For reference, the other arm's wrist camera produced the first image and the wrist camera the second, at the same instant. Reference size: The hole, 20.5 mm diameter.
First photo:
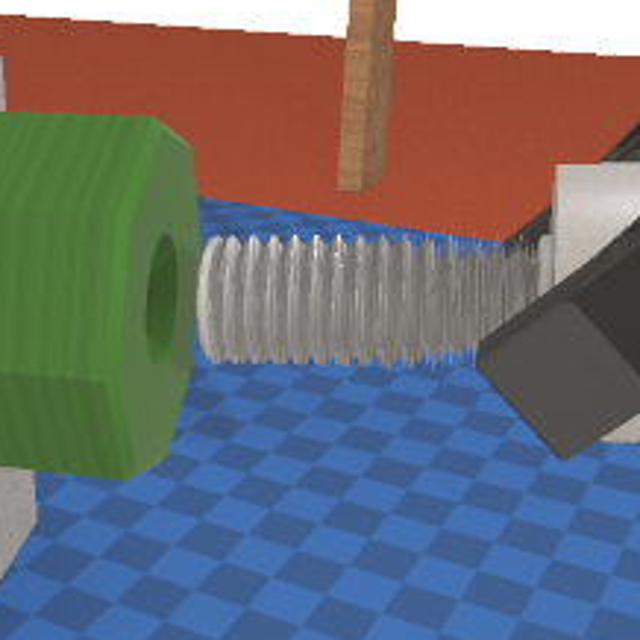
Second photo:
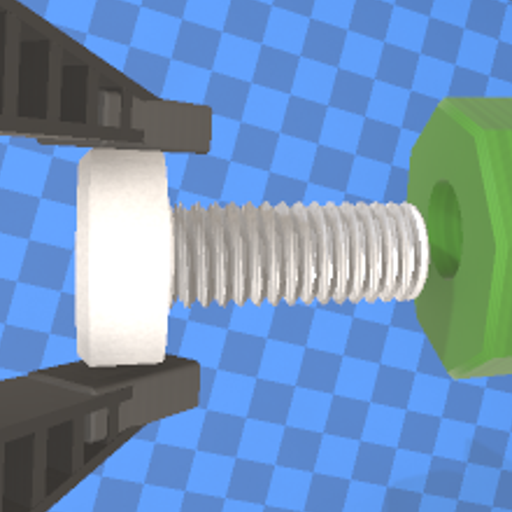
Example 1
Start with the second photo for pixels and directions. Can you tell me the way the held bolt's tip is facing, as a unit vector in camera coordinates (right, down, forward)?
[0.95, 0.01, 0.31]
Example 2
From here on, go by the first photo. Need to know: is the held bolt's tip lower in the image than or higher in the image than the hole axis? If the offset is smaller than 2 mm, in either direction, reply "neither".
neither
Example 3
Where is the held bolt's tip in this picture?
[211, 299]
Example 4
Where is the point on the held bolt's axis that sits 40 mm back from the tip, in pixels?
[483, 302]
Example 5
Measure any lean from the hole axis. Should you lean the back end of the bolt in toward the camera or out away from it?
away
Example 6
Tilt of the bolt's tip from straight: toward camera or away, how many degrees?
Away, 4.2°
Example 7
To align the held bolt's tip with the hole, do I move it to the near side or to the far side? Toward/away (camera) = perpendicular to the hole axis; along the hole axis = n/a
near side
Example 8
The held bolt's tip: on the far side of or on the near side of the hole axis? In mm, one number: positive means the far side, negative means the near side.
+4
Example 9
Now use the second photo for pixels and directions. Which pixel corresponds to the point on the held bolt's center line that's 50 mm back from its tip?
[154, 255]
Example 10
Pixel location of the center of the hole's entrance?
[444, 229]
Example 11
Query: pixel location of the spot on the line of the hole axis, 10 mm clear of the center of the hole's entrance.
[396, 231]
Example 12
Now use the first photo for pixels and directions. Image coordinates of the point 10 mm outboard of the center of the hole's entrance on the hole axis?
[227, 305]
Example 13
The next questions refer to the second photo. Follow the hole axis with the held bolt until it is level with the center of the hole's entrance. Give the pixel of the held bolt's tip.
[443, 249]
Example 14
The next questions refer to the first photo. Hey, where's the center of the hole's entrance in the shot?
[162, 300]
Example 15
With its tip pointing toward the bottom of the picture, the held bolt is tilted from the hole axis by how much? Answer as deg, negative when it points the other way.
+3.4
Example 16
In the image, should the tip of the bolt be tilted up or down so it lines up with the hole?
up
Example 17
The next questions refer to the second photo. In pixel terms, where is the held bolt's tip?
[411, 251]
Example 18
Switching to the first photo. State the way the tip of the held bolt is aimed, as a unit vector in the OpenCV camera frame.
[-0.94, -0.05, 0.32]
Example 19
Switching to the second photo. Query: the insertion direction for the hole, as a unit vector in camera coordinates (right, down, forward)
[0.97, -0.04, 0.23]
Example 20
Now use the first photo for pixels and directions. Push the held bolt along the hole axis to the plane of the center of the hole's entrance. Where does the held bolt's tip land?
[168, 296]
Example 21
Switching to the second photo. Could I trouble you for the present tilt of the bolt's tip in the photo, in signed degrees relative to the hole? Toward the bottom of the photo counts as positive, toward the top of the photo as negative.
+2.2°
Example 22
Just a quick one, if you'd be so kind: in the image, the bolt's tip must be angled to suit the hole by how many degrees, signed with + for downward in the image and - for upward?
-2.2°
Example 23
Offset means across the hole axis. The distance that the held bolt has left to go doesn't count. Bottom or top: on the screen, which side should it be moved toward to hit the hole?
top
